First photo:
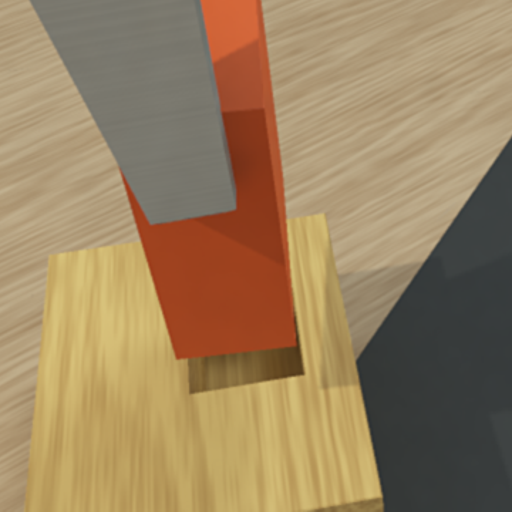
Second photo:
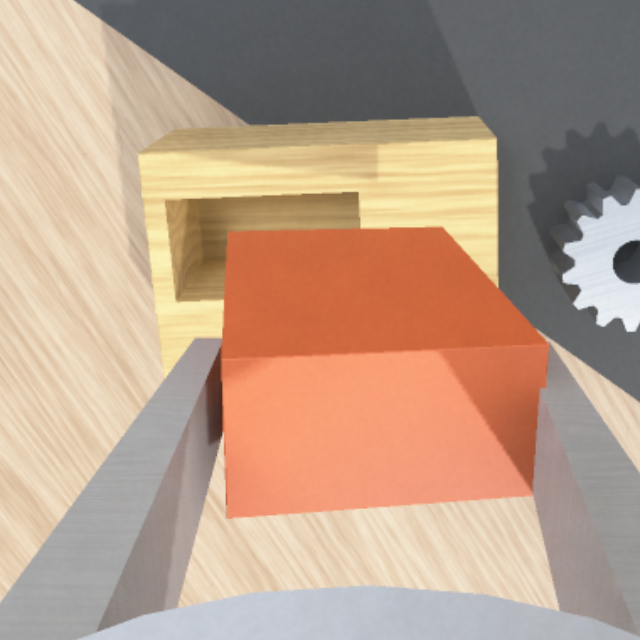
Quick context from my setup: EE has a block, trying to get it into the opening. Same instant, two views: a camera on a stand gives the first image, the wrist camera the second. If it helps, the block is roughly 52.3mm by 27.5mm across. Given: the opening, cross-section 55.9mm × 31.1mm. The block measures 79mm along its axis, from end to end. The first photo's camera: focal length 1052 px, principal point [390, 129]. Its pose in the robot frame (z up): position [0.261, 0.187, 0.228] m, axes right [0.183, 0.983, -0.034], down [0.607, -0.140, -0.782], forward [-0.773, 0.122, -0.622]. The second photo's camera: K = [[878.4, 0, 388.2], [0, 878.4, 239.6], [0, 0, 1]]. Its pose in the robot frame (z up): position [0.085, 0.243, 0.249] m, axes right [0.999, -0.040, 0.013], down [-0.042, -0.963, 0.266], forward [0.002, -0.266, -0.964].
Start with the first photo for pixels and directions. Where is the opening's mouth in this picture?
[240, 307]
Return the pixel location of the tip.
[233, 261]
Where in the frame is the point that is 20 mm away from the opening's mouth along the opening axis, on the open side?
[231, 258]
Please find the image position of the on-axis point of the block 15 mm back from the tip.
[226, 223]
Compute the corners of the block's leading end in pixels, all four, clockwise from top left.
[178, 186], [283, 175], [296, 346], [176, 360]
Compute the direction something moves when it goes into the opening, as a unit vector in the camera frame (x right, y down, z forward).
[0.03, 0.78, 0.62]
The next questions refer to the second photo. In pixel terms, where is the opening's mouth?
[265, 247]
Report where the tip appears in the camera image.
[336, 282]
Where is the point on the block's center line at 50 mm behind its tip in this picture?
[364, 361]
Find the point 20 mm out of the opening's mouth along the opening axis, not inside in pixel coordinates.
[256, 268]
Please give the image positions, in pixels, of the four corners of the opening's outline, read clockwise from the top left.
[164, 199], [358, 191], [363, 294], [175, 302]
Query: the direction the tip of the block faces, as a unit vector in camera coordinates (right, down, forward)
[-0.16, -0.26, 0.95]
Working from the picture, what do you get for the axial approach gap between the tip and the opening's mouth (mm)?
41 mm
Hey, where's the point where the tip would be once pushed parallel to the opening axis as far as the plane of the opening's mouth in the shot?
[343, 238]
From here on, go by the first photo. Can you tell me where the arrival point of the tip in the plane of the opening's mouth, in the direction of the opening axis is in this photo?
[252, 368]
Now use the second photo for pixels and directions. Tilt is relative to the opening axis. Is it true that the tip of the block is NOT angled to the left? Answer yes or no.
no
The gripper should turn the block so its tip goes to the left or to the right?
So the tip goes to the right.
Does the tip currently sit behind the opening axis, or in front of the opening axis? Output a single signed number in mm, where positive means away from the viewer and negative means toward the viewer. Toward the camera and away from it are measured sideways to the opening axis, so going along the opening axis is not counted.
-9
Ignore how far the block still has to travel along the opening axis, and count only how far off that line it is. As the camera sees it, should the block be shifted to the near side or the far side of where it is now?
the far side
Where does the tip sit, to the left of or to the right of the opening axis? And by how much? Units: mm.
right, 21 mm
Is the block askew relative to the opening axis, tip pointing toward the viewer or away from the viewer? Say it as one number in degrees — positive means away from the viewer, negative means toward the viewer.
2.8
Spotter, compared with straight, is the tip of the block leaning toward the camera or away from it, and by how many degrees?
Away from the camera, 2.8°
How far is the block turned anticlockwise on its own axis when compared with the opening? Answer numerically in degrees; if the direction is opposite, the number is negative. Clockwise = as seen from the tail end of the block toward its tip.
-3.3
